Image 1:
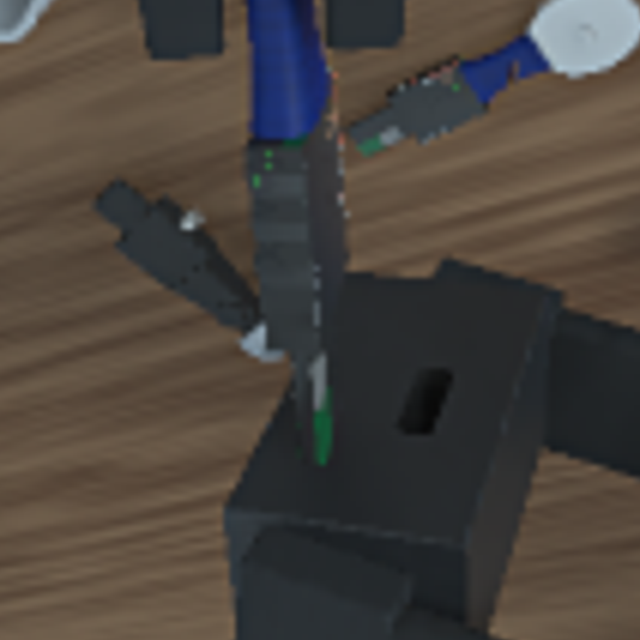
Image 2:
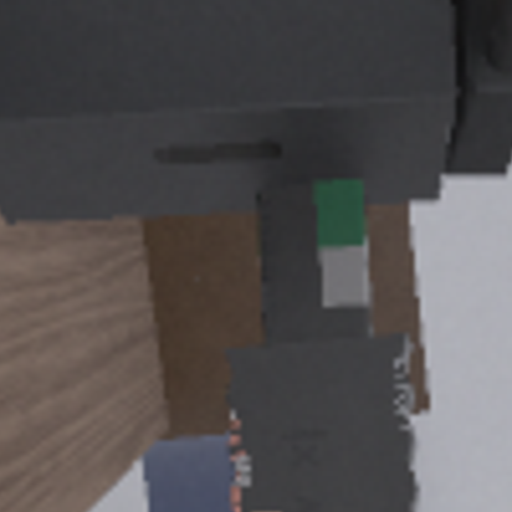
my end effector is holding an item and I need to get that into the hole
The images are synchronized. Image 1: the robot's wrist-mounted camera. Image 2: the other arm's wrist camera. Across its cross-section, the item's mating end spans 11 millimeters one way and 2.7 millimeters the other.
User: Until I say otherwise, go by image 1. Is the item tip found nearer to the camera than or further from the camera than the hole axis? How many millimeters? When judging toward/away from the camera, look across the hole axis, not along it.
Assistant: nearer, 5.7 mm
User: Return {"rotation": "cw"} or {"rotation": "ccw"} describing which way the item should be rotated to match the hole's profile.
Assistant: {"rotation": "cw"}
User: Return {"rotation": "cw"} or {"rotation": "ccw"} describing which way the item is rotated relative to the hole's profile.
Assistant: {"rotation": "ccw"}
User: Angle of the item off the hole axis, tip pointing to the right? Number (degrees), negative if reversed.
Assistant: 1
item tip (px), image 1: [321, 435]
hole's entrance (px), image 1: [425, 400]
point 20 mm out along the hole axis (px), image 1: [420, 246]
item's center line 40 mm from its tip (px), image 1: [290, 103]
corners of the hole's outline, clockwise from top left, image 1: [420, 366], [456, 370], [431, 437], [392, 432]
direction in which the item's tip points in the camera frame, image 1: [0.10, 0.85, 0.52]
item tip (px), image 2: [310, 187]
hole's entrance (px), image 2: [217, 153]
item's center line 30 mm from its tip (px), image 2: [324, 472]
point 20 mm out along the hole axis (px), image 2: [221, 350]
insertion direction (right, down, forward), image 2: [-0.02, -0.97, 0.23]
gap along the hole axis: 0.2 mm
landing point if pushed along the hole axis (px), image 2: [310, 185]
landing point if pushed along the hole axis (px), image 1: [321, 436]
